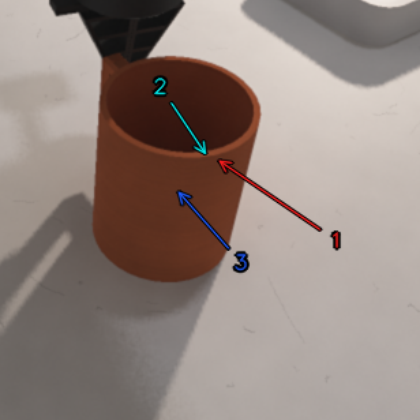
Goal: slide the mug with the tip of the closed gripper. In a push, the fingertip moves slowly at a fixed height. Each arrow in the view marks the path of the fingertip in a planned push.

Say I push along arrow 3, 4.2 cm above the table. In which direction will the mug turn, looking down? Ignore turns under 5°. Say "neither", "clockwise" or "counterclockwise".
neither
